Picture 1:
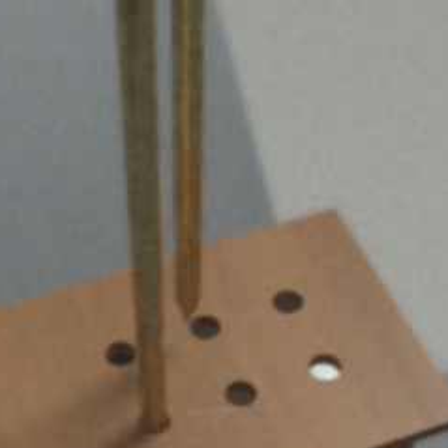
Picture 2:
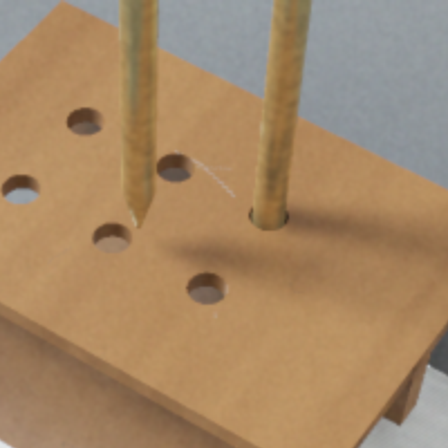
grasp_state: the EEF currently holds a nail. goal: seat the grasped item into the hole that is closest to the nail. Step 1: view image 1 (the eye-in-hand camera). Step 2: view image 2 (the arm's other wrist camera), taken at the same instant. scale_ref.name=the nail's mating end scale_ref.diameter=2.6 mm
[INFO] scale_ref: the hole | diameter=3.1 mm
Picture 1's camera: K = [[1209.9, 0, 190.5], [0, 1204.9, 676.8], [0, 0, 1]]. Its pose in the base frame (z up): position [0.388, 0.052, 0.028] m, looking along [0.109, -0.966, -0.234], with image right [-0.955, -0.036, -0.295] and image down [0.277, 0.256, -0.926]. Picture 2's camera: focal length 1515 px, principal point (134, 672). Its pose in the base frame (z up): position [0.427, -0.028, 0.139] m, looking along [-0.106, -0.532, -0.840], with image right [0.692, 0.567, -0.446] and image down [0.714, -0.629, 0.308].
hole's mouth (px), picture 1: (205, 327)
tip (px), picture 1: (187, 323)
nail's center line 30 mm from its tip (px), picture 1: (188, 32)
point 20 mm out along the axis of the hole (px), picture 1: (207, 156)
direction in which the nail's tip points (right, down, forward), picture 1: [0.00, 0.44, 0.90]
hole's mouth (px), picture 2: (112, 237)
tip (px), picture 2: (139, 226)
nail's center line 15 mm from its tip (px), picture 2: (138, 67)
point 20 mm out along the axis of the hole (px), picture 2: (108, 23)
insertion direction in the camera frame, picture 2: [0.00, 0.44, 0.90]
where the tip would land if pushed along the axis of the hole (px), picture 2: (138, 244)
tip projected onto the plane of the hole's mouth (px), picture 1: (187, 338)

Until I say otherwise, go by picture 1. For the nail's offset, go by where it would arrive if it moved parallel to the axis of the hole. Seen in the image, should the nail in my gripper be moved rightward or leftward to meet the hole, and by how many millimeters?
Rightward, 1.7 mm

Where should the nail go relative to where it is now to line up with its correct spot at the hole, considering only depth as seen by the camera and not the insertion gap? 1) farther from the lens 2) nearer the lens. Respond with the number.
1

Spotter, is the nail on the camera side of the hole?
Yes

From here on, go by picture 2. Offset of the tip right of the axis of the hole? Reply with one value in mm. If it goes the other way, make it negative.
+2.0
